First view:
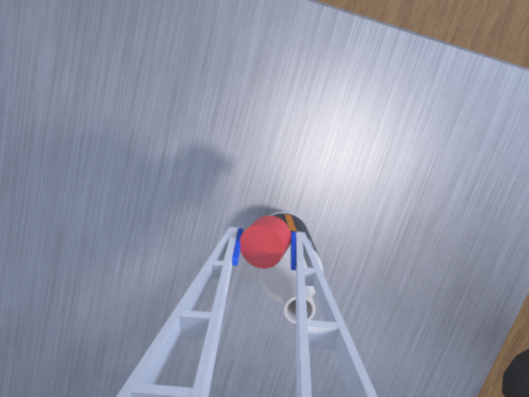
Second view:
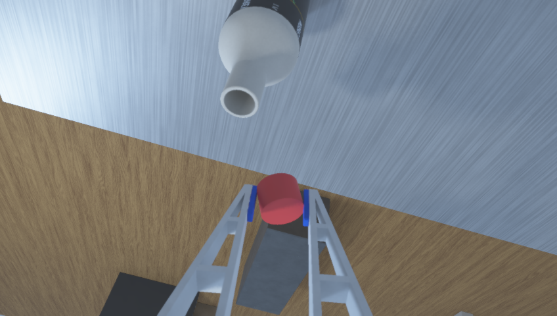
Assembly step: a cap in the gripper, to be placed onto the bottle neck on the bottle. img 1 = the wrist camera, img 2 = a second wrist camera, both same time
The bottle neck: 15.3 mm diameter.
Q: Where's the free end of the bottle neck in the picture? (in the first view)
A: [299, 310]
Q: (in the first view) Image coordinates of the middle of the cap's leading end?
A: [270, 236]
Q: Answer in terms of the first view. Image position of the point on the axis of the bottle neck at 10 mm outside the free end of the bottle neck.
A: [302, 322]
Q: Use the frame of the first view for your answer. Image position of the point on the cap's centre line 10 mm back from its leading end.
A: [264, 243]
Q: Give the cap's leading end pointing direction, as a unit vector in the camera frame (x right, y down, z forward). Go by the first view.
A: [0.28, -0.23, 0.93]
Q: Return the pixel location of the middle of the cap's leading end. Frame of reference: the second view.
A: [277, 186]
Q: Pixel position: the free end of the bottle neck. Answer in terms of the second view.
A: [239, 103]
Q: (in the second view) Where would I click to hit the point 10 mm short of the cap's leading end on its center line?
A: [281, 204]
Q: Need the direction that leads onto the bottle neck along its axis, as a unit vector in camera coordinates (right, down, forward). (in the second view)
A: [0.15, -0.71, 0.69]
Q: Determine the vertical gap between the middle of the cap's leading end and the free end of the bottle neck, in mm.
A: 6.4
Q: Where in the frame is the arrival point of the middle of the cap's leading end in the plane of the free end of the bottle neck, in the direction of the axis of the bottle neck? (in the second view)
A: [279, 175]
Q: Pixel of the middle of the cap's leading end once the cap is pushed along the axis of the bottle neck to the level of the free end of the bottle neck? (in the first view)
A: [269, 230]
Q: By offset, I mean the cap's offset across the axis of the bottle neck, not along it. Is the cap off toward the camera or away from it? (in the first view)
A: toward
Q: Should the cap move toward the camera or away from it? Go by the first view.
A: away
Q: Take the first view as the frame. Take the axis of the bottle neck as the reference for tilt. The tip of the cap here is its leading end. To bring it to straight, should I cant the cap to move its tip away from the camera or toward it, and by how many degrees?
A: Tip toward the camera, 5°
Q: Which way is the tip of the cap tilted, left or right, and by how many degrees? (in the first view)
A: Right, 18 degrees
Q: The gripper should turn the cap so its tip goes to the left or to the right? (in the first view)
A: So the tip goes to the left.
